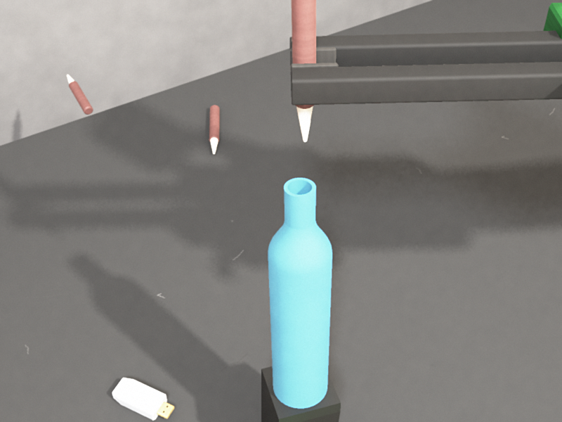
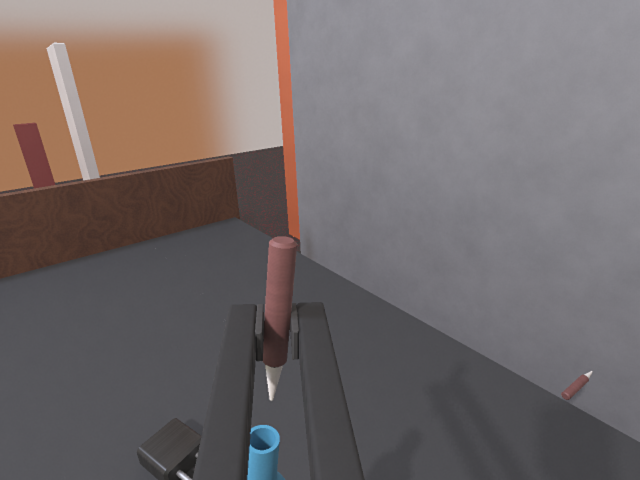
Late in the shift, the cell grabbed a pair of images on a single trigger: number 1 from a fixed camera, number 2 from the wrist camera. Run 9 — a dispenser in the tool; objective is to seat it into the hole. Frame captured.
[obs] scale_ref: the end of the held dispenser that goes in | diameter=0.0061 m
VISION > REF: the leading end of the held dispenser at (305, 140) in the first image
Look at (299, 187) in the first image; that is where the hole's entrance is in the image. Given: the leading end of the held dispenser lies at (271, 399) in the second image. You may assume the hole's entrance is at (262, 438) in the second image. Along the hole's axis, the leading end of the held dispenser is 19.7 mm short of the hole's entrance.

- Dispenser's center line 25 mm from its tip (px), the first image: (304, 79)
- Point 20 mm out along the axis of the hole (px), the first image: (299, 143)
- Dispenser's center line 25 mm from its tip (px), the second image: (276, 335)
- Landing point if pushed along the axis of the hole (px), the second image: (268, 443)
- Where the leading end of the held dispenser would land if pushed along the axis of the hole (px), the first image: (304, 183)
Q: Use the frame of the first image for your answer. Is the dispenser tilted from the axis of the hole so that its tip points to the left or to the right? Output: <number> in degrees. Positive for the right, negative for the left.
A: 0.7
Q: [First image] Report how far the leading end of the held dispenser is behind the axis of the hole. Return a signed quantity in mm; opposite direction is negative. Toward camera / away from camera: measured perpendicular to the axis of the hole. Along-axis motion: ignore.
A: 2
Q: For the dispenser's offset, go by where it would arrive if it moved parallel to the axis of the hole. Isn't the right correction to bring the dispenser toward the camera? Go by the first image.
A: Yes
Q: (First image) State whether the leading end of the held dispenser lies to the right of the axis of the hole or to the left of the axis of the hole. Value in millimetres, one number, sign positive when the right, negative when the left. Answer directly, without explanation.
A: 2
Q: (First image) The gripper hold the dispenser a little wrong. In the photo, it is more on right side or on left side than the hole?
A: Right side
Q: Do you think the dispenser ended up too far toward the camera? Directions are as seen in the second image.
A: Yes
